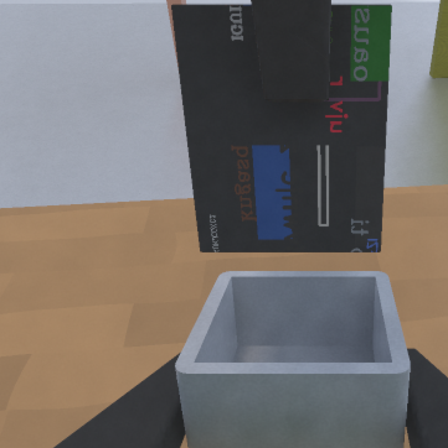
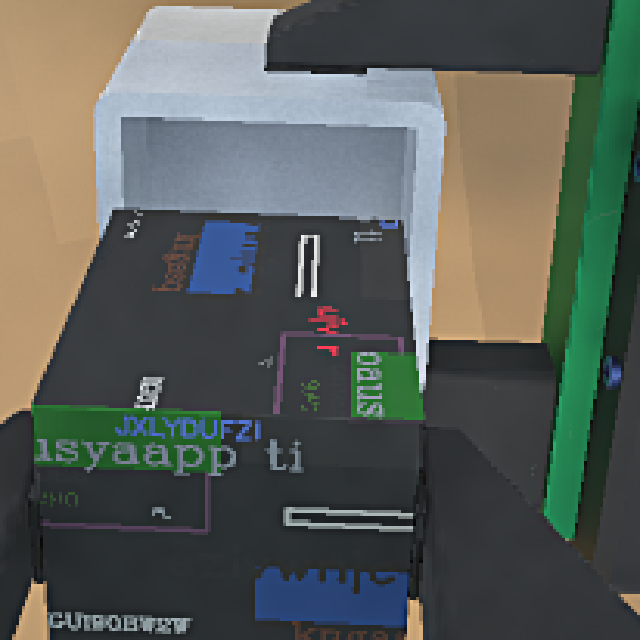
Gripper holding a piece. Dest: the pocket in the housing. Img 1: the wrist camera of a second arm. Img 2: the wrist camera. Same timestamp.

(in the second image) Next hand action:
It's lined up and straight, so slide it straight in.
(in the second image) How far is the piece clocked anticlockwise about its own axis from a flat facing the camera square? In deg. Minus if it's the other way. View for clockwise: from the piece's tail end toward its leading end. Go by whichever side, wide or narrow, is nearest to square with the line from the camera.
6
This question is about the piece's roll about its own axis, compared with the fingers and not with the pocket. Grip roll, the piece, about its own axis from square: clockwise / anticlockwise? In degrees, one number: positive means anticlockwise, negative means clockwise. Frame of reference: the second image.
0
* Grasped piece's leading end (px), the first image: (296, 222)
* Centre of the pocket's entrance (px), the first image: (299, 312)
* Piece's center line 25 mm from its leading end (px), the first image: (293, 112)
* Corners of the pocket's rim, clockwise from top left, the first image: (231, 276), (375, 276), (392, 362), (193, 362)
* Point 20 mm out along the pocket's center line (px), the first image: (296, 239)
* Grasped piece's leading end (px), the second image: (256, 337)
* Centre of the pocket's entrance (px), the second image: (266, 254)
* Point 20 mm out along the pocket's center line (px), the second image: (258, 321)
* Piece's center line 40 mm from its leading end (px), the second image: (229, 540)
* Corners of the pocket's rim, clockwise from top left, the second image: (120, 116), (418, 127), (400, 381), (129, 370)
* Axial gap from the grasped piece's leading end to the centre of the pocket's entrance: 24.3 mm
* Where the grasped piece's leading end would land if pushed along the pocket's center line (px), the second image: (266, 254)
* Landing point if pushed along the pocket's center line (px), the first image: (299, 312)
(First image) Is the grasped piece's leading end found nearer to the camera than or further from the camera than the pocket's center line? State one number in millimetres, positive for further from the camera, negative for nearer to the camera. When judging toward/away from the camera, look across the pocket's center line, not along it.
0.0
